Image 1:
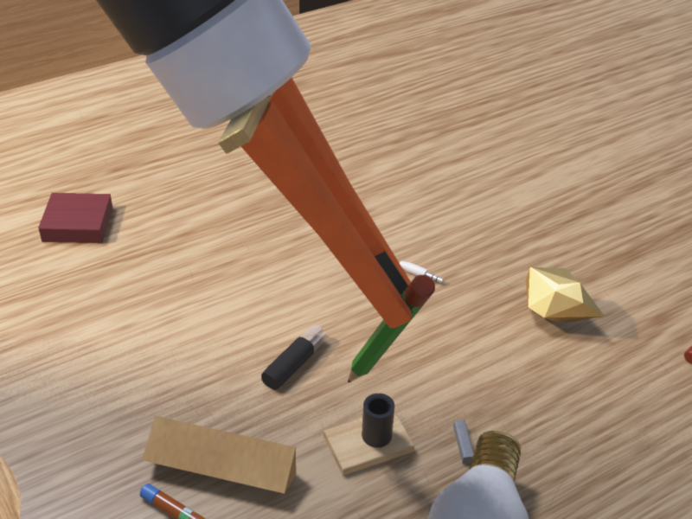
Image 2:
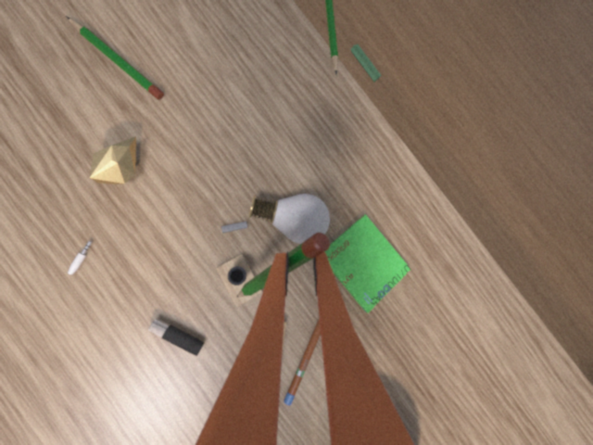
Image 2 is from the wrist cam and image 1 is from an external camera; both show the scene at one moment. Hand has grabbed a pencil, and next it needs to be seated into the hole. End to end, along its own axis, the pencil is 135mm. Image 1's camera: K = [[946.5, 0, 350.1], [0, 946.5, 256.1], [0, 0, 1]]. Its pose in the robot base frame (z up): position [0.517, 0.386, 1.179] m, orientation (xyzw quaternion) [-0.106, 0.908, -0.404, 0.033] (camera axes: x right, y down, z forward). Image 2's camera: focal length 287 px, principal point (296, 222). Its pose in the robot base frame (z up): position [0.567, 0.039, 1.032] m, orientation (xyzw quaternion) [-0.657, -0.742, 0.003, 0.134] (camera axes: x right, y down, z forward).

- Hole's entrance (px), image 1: (379, 405)
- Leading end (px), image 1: (348, 382)
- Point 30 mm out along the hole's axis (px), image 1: (381, 371)
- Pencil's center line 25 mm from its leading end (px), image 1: (360, 367)
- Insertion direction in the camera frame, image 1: [-0.03, 0.74, 0.67]
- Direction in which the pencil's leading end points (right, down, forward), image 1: [-0.25, 0.44, 0.86]
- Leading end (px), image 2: (237, 296)
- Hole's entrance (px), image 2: (237, 275)
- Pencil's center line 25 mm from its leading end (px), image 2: (247, 290)
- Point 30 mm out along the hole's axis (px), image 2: (236, 275)
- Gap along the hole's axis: 18.9 mm
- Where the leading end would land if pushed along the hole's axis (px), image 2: (237, 295)
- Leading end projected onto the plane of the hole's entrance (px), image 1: (347, 403)
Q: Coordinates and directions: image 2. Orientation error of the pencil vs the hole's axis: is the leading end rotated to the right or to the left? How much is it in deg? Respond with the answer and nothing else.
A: 19° left
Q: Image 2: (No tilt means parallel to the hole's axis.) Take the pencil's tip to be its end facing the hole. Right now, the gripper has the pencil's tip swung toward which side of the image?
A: Left
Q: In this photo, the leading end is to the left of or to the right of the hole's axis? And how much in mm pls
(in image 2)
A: 0.9 mm right
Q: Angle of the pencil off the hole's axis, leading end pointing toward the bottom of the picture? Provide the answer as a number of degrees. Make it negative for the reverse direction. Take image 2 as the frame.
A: 16
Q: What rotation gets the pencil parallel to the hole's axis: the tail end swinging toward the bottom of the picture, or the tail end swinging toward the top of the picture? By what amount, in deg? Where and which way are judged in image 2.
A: 16° down
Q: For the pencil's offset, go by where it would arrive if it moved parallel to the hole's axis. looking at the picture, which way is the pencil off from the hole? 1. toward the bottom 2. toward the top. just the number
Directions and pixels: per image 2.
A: 1
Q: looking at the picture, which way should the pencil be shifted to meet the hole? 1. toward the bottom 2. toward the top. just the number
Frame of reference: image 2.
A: 2
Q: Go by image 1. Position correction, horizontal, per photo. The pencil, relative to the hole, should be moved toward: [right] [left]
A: Right
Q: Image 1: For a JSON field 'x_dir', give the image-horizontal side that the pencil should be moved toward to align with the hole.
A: right
